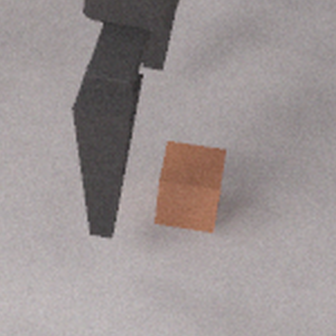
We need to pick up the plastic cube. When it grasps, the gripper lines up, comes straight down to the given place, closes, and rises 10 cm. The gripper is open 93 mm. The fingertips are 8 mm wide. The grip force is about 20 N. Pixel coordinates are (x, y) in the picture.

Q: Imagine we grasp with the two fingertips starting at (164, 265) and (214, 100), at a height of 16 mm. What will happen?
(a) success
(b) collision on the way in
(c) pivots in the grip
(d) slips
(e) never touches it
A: a
